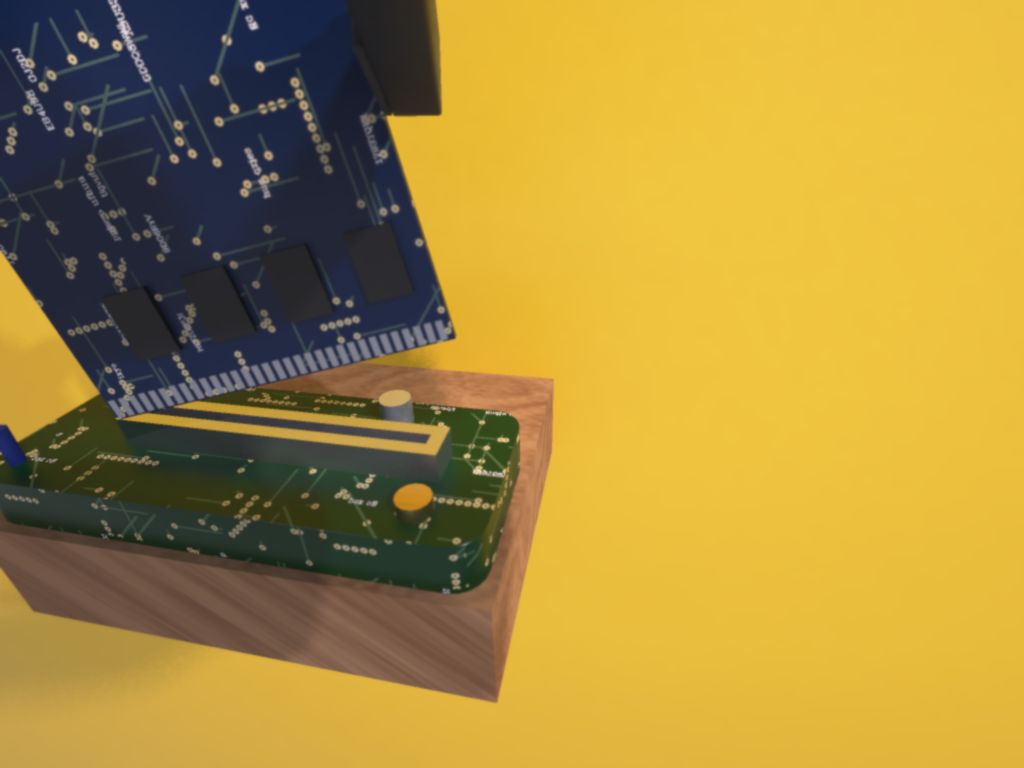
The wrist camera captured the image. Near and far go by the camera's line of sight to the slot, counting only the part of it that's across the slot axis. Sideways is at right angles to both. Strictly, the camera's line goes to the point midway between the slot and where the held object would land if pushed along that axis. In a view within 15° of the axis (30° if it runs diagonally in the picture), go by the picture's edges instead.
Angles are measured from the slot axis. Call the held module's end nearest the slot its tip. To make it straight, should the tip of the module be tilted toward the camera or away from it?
The tip should be tilted 8.8° away from the camera.

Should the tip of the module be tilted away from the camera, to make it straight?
Yes

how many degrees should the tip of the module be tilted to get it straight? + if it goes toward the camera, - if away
-8.8°

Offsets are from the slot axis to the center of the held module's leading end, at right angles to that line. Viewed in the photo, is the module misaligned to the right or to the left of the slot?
Right

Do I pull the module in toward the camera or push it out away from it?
Push it out away from the camera, 12 mm.

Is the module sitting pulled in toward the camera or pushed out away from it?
Pulled in toward the camera, 12 mm.

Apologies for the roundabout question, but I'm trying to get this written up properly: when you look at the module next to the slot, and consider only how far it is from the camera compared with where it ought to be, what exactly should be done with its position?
Move it farther from the camera

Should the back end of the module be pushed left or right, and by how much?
Right, 9.9°
